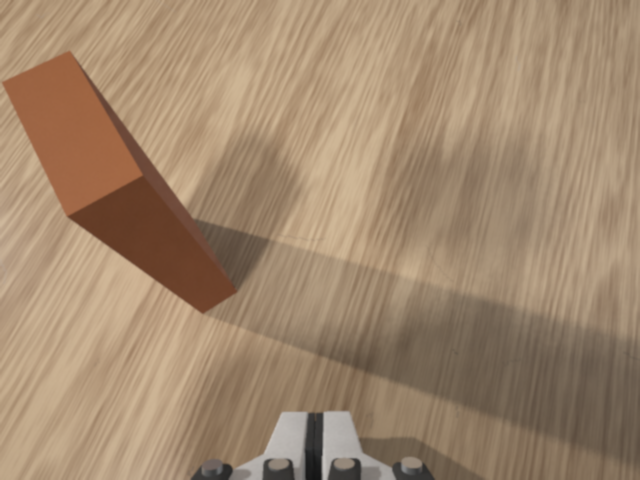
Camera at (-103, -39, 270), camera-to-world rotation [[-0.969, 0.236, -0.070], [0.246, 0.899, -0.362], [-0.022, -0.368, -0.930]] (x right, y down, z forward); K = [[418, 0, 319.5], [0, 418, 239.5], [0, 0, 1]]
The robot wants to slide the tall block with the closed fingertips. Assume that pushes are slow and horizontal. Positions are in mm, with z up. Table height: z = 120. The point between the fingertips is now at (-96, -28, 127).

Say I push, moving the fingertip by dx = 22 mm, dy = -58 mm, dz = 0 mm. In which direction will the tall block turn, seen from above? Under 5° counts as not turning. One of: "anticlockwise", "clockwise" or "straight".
straight

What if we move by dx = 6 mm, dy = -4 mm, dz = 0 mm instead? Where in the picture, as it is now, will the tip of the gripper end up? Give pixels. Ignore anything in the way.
(293, 437)
